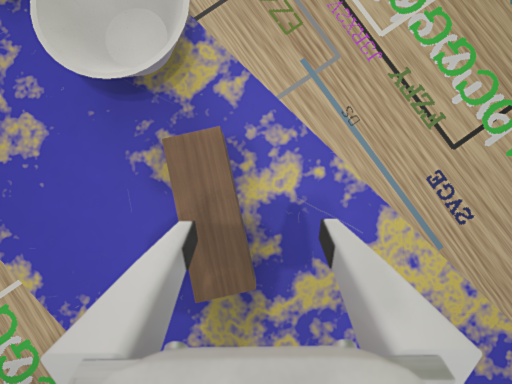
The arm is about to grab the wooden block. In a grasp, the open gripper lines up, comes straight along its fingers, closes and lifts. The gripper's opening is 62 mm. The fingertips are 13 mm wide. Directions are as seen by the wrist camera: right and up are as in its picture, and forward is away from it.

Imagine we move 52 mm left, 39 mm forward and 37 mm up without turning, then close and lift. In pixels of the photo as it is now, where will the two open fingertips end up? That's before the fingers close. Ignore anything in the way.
[132, 165] and [225, 164]

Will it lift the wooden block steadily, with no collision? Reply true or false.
false
